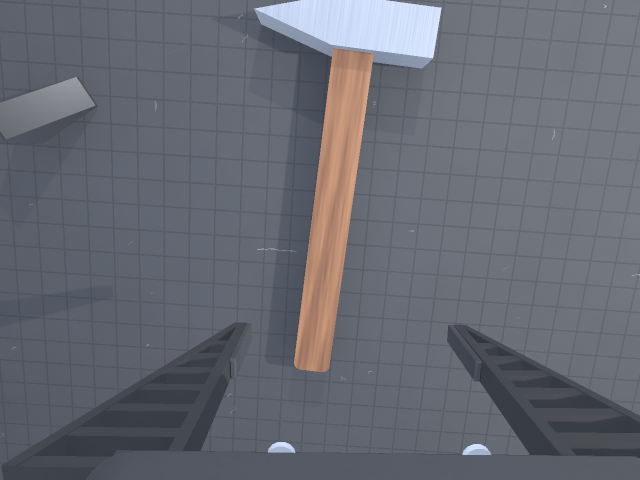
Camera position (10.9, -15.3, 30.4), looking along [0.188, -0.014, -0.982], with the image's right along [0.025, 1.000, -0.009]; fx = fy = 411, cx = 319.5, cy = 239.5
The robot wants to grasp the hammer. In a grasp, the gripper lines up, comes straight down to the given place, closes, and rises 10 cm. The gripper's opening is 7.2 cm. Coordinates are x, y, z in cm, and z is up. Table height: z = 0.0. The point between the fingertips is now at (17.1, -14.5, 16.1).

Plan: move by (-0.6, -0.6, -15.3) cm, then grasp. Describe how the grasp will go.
It swings in the fingers, since they grip too far from its center of mass.

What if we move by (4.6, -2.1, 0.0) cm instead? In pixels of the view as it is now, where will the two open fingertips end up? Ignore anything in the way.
(206, 442) and (390, 444)

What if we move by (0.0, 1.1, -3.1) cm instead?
(288, 301) and (450, 303)
